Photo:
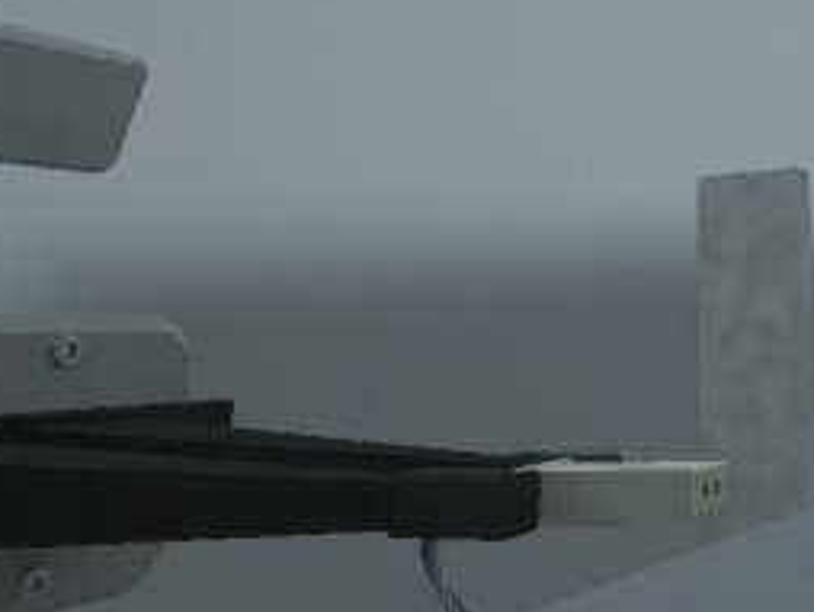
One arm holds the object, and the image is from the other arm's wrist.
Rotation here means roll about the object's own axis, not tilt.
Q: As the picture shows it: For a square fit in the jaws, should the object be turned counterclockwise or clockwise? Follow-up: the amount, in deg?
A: 0.0°
